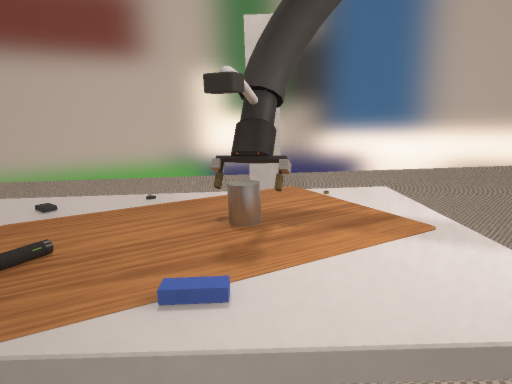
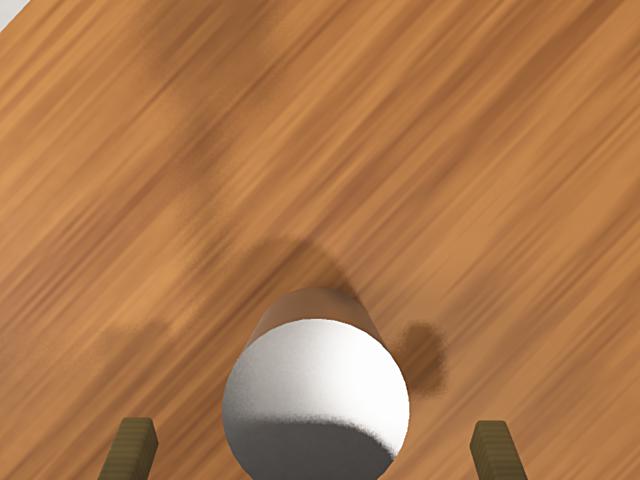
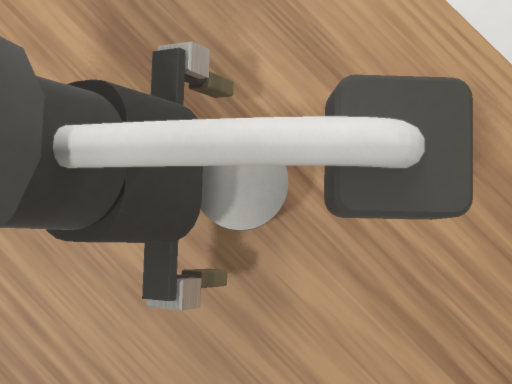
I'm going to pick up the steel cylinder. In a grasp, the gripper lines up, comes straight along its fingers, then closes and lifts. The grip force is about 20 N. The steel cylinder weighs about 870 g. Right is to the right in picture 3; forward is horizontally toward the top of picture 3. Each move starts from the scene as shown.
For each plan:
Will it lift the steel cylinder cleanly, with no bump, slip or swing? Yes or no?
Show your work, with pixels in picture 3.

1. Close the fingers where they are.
Open fingertips: [217, 269] and [223, 97]
Their height above the table: 49 mm
Way in: clear.
The fingers overlap it by 16 mm from their tips.
Width at the pads: 46 mm
Once gripped, the pads press on it about 15° from head-on.
Weight: about 870 g
Center of mass: [241, 186]
The pads can hold that.
Answer: Yes

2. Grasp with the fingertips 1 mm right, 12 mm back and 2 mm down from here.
Open fingertips: [220, 292] and [226, 120]
Their height above the table: 47 mm
Way in: clear.
The fingers overlap it by 17 mm from their tips.
Width at the pads: 46 mm
Once gripped, the pads press on it about 15° from head-on.
Weight: about 870 g
Center of mass: [241, 186]
The pads can hold that.
Answer: Yes
